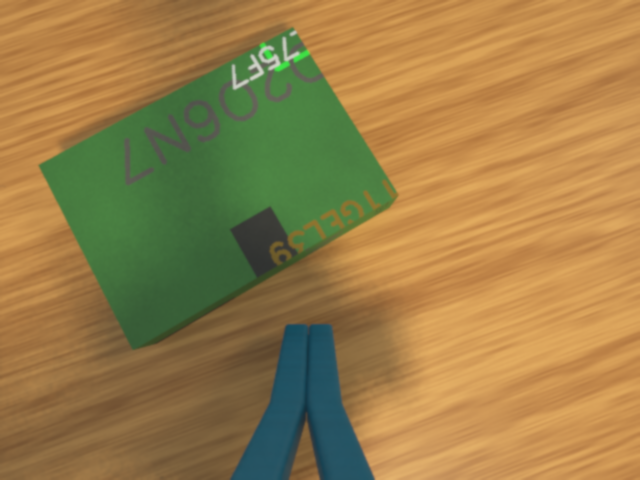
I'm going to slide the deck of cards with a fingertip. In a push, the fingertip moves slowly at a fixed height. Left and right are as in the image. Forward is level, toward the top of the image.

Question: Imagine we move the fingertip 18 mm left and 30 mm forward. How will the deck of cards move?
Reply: It slides along with almost no turn.
